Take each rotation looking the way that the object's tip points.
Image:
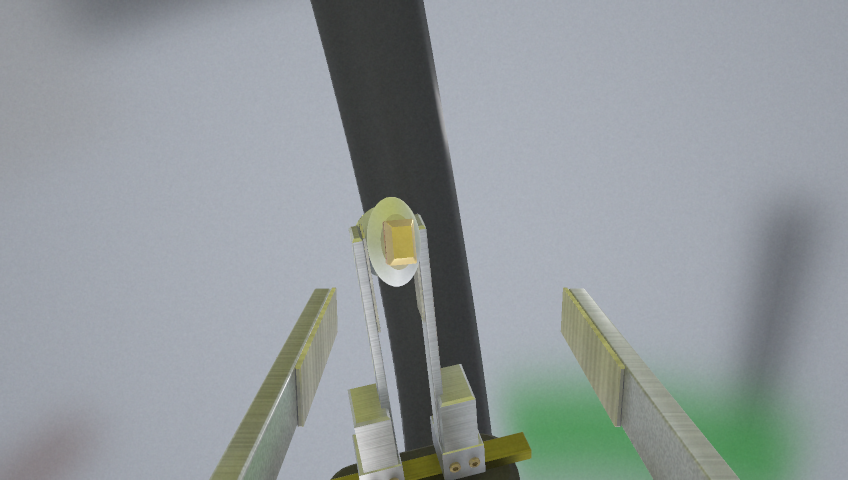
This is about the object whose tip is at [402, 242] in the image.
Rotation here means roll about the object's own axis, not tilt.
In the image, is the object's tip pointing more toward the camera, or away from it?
Toward
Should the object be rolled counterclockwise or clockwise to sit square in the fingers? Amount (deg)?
6° clockwise
